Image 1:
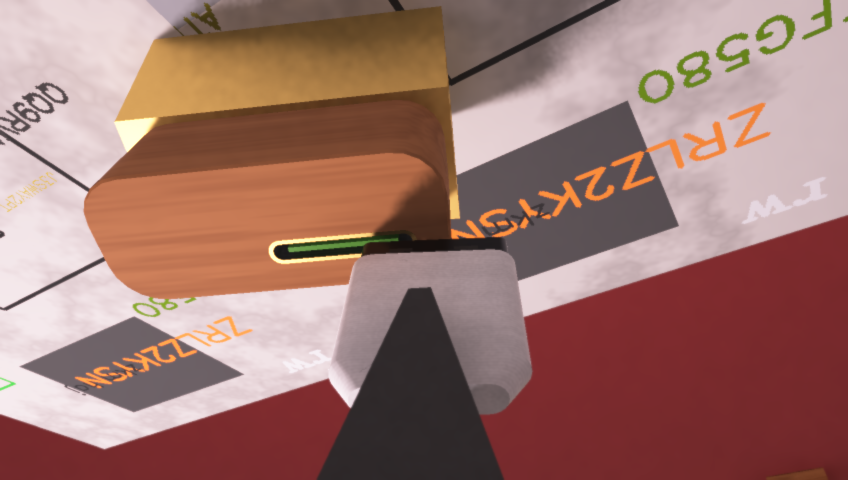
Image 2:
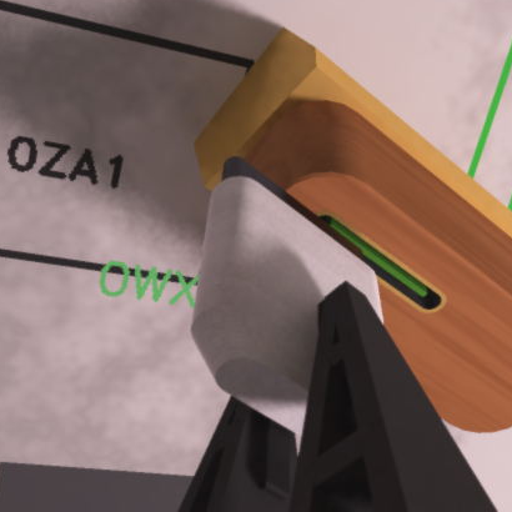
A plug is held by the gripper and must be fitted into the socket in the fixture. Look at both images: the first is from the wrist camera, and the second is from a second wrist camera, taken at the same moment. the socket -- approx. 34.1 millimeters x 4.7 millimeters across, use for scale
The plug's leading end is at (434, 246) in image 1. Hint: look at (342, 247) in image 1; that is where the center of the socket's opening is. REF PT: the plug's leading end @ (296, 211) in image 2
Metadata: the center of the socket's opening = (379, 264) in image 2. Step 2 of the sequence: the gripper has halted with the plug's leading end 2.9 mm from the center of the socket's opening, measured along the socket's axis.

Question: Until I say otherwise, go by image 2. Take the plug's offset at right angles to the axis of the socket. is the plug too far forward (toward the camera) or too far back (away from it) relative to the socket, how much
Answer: too far forward, 16 mm
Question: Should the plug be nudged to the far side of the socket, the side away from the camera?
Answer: Yes
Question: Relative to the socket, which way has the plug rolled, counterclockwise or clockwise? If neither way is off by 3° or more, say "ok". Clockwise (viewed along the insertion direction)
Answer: ok
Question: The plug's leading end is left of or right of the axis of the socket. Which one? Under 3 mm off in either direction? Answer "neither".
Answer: Left
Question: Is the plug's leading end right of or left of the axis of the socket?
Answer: Left
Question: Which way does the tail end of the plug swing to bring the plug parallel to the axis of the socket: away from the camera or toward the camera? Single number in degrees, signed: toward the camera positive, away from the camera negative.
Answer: 1
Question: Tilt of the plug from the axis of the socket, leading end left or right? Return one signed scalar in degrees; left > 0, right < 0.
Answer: 1
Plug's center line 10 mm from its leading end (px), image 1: (433, 271)
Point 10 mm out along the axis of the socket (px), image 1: (336, 271)
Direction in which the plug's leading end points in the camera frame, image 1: [0.04, -0.55, 0.84]
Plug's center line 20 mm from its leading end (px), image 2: (297, 282)
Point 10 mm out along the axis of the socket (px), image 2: (384, 297)
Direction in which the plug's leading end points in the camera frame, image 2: [-0.02, -0.58, 0.82]
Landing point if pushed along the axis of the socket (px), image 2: (296, 203)
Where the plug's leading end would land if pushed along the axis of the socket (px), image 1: (434, 239)
